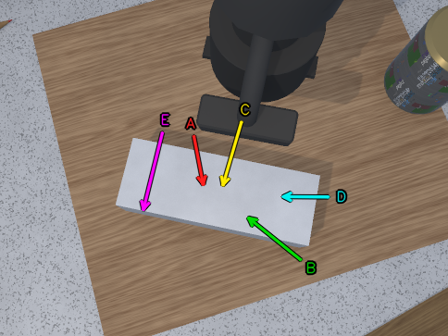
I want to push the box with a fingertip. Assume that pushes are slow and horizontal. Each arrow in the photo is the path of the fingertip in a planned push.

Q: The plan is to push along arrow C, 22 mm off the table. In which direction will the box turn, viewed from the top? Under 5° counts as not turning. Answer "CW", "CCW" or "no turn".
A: no turn
